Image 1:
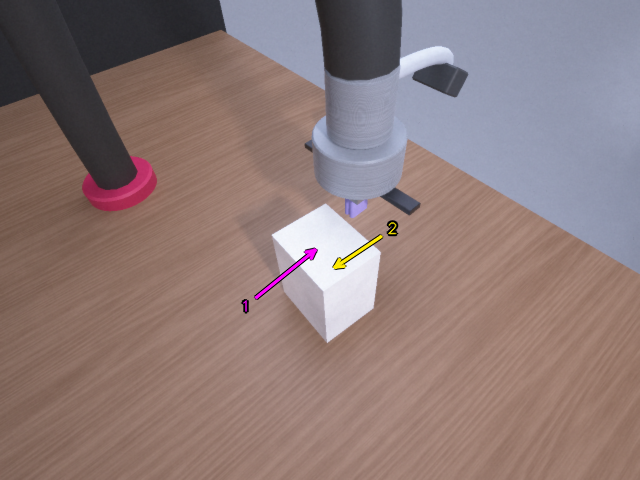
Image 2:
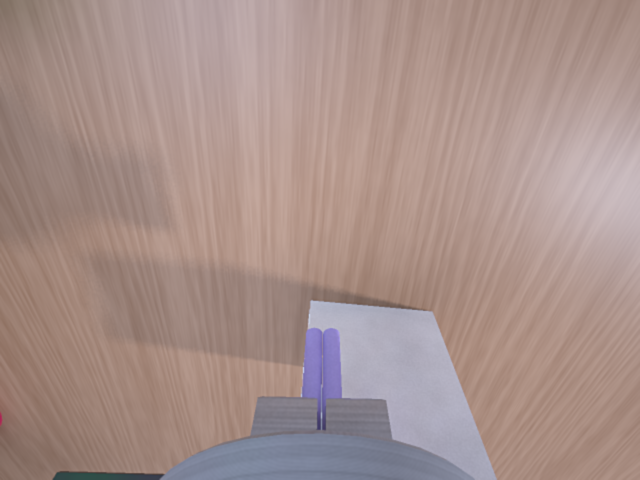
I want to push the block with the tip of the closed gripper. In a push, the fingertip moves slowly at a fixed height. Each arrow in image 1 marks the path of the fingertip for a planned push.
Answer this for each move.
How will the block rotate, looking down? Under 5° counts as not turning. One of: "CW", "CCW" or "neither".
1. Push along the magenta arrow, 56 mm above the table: CW
